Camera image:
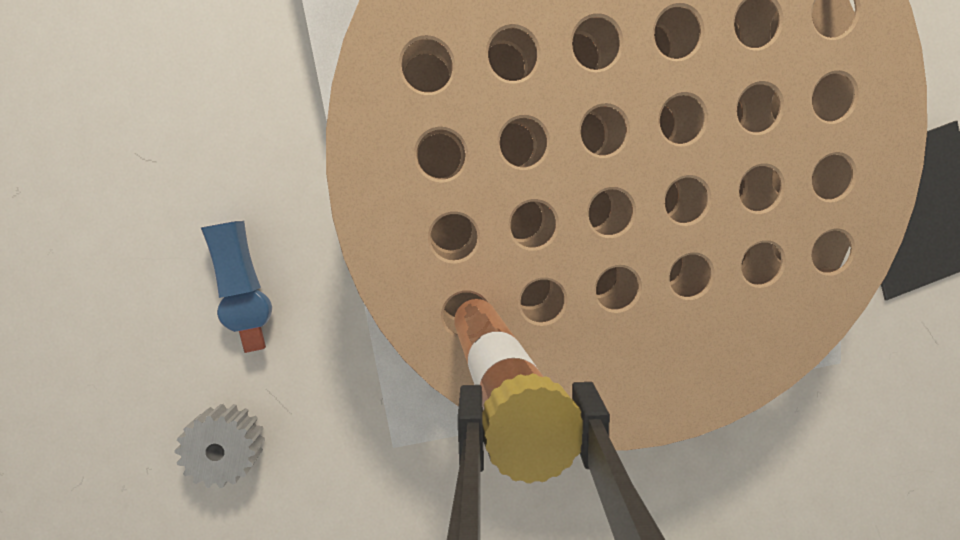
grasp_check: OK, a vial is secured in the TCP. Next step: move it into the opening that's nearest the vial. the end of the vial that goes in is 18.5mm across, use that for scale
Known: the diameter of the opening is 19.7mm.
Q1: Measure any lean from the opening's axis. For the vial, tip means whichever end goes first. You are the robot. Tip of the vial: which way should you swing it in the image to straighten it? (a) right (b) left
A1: a
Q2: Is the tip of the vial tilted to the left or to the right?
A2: The tip is tilted to the left.
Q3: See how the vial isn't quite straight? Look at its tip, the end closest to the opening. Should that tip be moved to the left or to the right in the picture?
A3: Right
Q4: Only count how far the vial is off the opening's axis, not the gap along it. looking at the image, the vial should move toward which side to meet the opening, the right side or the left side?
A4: the left side
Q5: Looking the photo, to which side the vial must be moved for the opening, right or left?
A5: Left
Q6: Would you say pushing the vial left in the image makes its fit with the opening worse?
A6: No
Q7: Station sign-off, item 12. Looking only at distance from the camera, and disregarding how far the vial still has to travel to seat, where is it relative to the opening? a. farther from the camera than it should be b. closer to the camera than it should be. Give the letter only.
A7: a
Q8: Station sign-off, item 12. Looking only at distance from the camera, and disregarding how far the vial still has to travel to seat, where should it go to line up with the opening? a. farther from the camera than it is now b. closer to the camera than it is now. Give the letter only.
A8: b
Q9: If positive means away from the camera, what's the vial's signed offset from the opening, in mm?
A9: +3.1 mm
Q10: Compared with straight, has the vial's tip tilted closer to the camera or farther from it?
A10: Farther from the camera.
